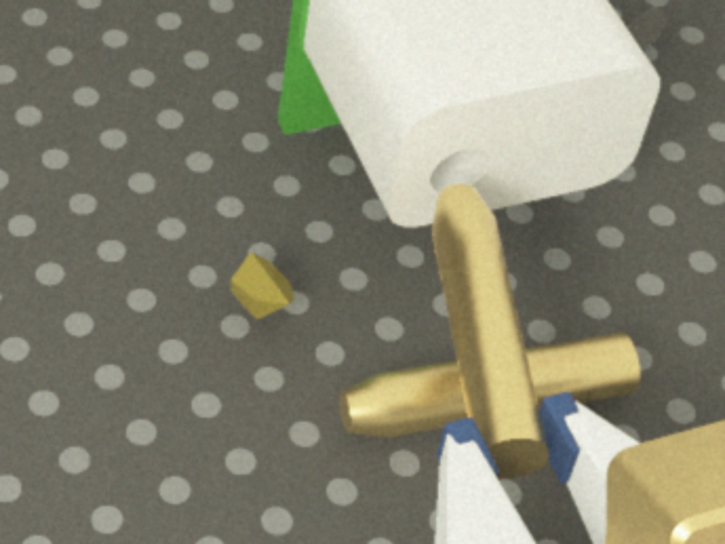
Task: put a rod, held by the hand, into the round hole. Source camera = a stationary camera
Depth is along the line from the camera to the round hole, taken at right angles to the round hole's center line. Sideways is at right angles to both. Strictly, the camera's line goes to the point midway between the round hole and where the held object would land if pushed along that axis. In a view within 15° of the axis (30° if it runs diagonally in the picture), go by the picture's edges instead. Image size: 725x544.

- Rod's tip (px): (457, 197)
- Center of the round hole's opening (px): (460, 170)
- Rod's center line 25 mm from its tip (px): (473, 273)
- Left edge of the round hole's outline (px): (431, 186)
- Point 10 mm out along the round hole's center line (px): (475, 198)
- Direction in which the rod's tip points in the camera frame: [-0.07, -0.70, 0.71]
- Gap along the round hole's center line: 9.2 mm
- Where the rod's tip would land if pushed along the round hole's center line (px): (443, 171)
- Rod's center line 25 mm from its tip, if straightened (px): (497, 271)
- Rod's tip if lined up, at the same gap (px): (474, 196)
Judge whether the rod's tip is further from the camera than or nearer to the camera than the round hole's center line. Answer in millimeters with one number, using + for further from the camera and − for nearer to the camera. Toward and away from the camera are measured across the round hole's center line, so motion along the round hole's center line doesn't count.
-3.2
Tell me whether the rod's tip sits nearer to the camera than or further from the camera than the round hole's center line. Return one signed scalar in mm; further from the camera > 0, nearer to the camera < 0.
-3.2
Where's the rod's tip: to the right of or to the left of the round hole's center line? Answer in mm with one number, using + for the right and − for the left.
-4.0
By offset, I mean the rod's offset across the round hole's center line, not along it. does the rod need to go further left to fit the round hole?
no
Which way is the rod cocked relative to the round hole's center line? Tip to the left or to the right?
Right
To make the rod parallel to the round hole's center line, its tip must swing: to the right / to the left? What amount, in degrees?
13° left
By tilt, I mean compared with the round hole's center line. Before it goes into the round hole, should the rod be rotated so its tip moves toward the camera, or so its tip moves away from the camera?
It should be rotated so its tip moves toward the camera.
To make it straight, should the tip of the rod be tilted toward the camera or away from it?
The tip should be tilted 8° toward the camera.
